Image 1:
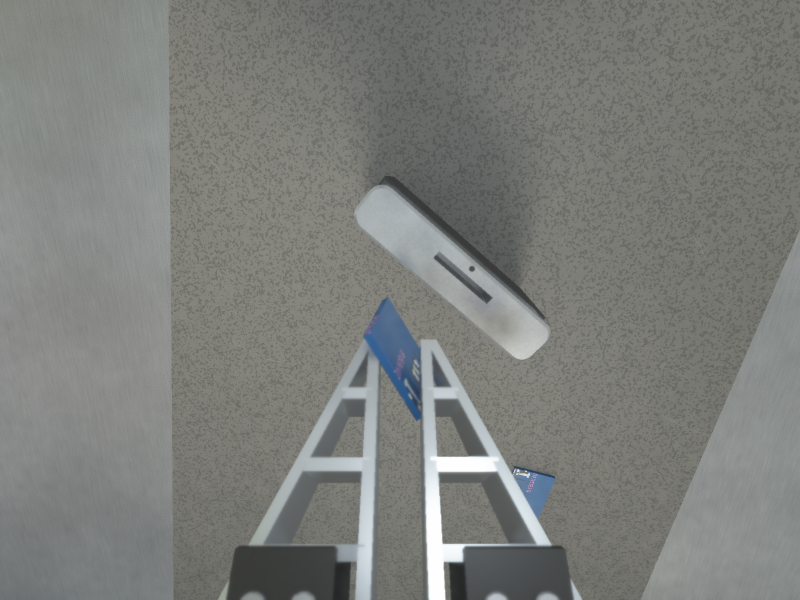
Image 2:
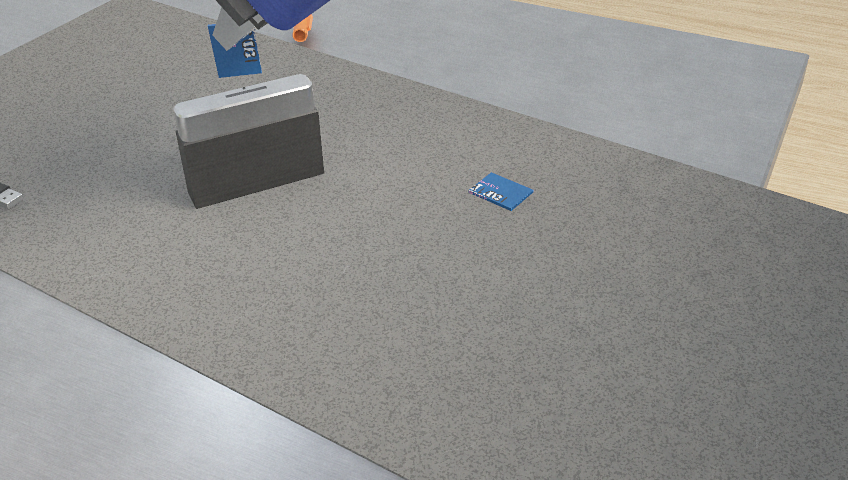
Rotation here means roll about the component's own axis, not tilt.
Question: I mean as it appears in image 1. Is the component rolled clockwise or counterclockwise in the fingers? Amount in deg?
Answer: 31° counterclockwise
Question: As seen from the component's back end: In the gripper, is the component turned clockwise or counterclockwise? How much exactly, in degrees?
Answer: 31° counterclockwise
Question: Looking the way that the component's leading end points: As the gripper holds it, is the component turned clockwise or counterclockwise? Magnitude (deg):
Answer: 31° counterclockwise
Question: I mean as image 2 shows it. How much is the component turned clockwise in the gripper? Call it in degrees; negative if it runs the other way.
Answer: -31
